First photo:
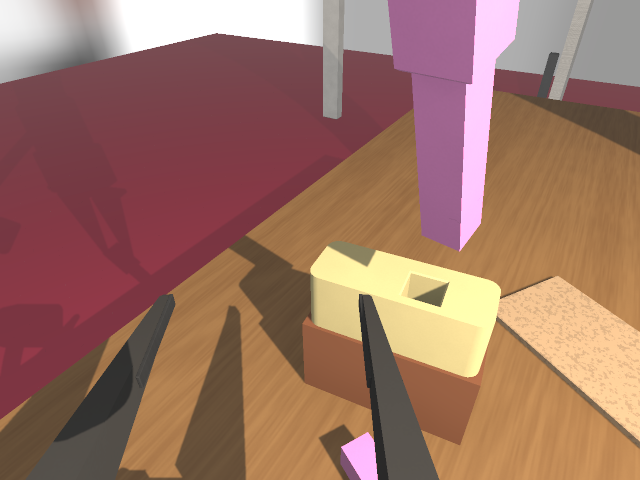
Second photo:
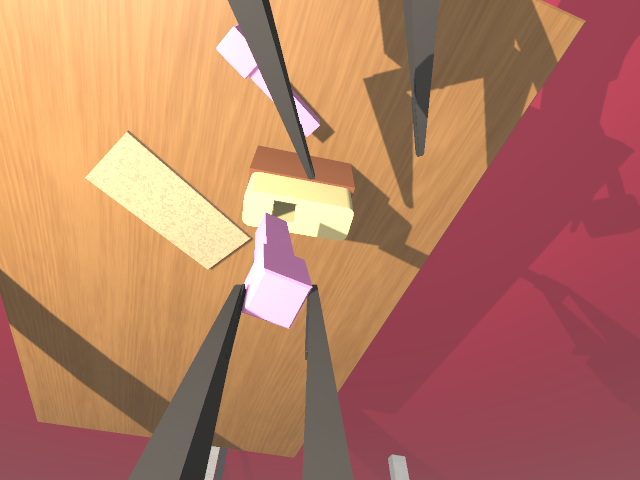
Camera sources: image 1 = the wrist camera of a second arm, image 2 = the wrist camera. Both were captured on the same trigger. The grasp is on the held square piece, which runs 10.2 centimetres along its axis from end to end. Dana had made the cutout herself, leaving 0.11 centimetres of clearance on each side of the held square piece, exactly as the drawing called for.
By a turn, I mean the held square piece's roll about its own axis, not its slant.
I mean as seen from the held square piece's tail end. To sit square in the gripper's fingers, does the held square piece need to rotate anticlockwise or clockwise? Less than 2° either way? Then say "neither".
Anticlockwise
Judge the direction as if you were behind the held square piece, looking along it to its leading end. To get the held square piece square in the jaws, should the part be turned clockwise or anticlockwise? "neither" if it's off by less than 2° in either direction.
Anticlockwise
